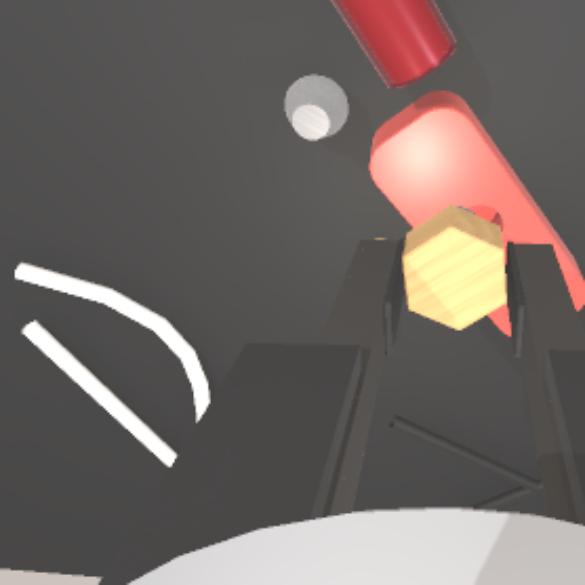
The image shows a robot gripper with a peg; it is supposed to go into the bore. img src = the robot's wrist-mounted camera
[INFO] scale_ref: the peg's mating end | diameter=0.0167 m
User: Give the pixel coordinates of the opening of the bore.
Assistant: (479, 226)
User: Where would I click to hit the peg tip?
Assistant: (456, 226)
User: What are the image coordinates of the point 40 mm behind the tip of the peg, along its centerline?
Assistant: (455, 277)
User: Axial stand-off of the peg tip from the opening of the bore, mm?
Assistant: 3.4 mm
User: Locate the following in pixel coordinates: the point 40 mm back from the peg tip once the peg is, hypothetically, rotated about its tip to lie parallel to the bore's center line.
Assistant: (466, 296)
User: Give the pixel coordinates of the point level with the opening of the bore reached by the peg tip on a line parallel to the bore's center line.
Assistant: (455, 222)
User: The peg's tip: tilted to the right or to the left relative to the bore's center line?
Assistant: right
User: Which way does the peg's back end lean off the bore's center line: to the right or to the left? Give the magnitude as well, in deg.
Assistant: left, 3°
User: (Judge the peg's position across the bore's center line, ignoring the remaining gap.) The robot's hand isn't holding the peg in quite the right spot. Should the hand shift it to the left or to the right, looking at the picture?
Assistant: It should shift it to the right.
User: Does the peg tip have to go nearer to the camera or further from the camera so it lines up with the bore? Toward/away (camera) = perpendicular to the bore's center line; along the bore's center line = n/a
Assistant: further
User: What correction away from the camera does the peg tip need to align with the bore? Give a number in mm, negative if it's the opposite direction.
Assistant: 3.6
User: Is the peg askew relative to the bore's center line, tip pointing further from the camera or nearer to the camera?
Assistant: further
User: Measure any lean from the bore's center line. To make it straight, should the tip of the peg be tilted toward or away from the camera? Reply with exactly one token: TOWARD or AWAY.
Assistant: TOWARD
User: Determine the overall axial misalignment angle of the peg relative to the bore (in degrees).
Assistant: 10°
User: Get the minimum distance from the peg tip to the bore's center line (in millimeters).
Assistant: 8.6 mm
